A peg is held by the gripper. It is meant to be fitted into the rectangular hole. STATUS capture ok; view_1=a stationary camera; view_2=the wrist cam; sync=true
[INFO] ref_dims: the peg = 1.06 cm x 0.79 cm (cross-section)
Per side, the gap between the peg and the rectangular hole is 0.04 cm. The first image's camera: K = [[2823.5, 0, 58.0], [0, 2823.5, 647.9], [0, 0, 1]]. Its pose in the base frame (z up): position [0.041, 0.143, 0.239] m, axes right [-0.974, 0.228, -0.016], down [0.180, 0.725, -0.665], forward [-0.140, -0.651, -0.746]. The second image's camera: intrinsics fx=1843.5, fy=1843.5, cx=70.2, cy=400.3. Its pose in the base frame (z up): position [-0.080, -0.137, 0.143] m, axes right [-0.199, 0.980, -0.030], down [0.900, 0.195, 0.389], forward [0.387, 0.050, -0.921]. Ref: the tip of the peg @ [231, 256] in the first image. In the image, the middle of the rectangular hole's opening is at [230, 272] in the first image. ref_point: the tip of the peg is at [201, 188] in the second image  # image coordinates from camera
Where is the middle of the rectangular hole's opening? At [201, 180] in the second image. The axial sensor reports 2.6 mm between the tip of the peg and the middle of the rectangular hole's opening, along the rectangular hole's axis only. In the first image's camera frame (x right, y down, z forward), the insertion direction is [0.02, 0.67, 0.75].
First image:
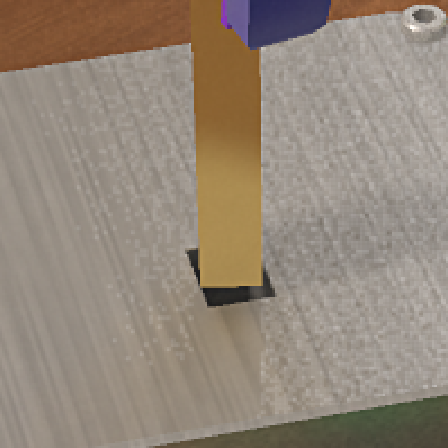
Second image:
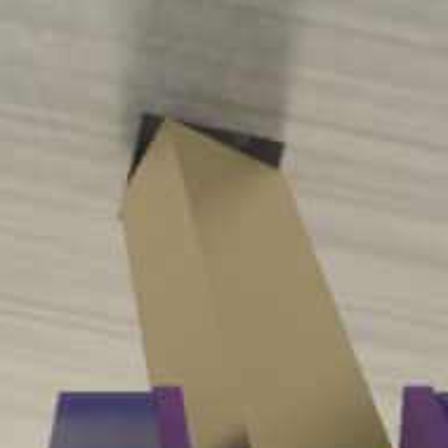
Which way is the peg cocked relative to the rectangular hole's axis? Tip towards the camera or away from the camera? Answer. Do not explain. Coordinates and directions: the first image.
away
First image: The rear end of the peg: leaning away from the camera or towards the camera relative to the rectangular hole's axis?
towards
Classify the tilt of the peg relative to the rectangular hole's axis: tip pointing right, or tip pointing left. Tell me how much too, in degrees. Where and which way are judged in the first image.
right, 2.5 degrees
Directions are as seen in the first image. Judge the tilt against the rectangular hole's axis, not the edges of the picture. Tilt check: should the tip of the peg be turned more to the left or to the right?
left
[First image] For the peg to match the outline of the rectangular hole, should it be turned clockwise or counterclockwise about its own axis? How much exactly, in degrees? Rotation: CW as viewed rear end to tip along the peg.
counterclockwise, 15.5 degrees
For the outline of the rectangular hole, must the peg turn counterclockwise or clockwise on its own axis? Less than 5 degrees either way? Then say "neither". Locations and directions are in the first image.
counterclockwise
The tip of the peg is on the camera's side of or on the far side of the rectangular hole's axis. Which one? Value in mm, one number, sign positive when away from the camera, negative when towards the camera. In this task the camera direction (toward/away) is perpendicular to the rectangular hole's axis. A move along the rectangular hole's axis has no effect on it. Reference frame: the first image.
0
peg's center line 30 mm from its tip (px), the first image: [227, 80]
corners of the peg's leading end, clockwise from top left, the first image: [201, 226], [262, 225], [262, 286], [200, 287]
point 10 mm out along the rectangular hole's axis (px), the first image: [232, 211]
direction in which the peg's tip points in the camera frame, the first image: [0.07, 0.59, 0.81]
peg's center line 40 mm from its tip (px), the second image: [269, 433]
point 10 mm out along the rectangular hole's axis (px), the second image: [206, 218]
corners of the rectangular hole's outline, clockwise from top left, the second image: [143, 113], [284, 143], [258, 246], [120, 217]
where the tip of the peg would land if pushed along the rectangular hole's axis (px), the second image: [200, 179]
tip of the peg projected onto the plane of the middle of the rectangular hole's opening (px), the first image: [231, 271]
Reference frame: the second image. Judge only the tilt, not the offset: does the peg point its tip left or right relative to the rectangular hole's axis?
left
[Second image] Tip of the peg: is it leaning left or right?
Left.
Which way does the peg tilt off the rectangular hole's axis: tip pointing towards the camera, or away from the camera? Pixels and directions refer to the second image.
towards
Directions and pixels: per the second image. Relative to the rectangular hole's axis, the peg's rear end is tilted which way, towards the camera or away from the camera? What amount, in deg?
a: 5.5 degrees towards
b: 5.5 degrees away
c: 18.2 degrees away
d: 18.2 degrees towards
b
